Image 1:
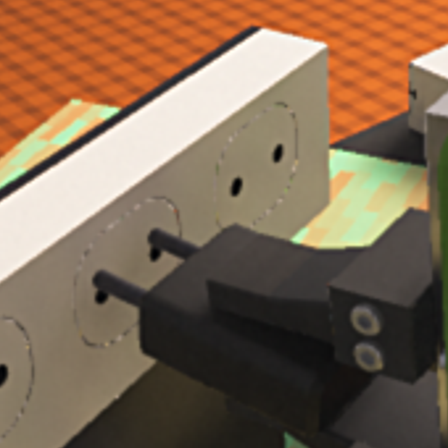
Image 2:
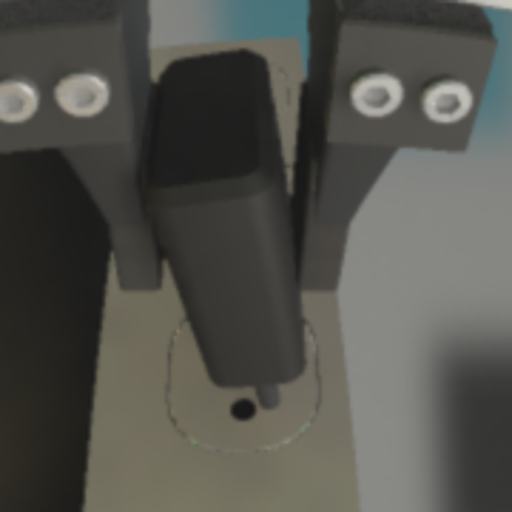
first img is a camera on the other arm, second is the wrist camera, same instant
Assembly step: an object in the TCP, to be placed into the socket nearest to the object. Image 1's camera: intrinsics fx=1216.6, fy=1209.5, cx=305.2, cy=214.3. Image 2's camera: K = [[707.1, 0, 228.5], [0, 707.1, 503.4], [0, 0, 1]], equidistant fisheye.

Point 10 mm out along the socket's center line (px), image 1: (165, 284)
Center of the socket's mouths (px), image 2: (242, 369)
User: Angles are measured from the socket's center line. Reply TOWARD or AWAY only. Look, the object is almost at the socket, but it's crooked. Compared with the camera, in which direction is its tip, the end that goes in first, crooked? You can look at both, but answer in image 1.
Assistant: TOWARD
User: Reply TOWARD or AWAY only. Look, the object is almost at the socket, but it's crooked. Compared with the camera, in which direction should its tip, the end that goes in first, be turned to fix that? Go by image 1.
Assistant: AWAY
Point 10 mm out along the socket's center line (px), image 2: (239, 339)
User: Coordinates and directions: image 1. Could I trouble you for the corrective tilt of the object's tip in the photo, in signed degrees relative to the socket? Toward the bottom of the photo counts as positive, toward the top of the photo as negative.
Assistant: +4°
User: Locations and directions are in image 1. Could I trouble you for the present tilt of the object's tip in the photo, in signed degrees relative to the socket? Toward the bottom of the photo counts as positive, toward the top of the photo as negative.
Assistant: -4°
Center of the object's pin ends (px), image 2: (268, 362)
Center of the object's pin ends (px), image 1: (125, 255)
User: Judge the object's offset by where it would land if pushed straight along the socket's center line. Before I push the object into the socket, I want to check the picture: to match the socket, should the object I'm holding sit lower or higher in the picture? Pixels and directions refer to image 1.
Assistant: lower
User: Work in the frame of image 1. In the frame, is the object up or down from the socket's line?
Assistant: It's up from the line in the frame.
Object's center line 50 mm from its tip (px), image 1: (315, 344)
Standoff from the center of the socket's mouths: 0.3 mm
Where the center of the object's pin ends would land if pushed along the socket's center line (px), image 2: (268, 363)
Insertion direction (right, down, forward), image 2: [0.08, 0.41, 0.91]
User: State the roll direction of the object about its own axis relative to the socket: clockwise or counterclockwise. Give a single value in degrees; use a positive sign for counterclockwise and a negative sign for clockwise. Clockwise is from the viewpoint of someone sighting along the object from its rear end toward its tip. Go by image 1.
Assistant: 0
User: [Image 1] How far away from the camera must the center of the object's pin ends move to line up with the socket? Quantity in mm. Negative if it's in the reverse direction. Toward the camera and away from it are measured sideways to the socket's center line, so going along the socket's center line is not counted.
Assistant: 4.5
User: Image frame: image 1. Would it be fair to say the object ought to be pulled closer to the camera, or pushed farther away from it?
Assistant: pushed
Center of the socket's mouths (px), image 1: (130, 271)
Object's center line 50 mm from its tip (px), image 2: (222, 169)
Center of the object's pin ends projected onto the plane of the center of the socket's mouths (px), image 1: (124, 255)
